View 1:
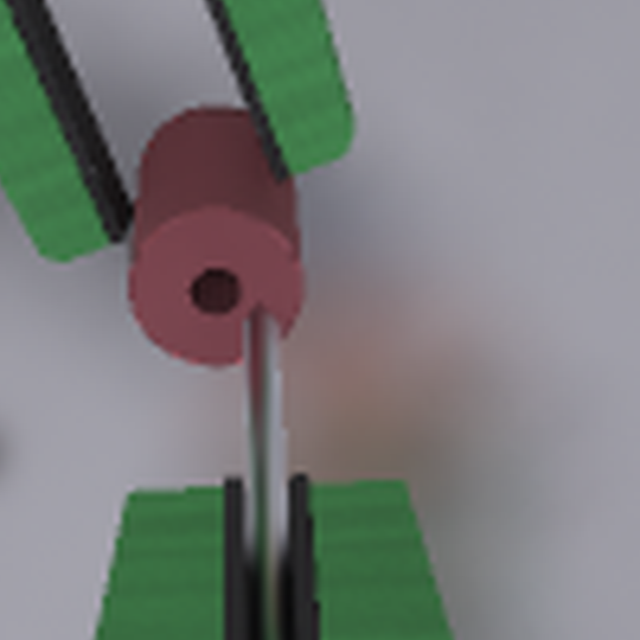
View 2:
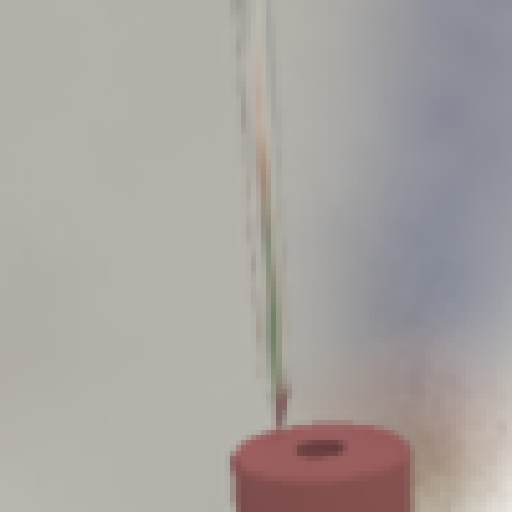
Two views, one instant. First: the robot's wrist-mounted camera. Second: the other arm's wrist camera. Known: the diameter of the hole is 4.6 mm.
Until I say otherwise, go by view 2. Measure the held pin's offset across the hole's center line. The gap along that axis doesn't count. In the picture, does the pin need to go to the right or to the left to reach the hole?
It needs to go to the right.
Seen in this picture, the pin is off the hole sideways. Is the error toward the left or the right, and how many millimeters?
Toward the left, 3.4 mm
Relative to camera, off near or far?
Far
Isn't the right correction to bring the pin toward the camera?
Yes
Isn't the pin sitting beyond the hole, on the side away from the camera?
Yes
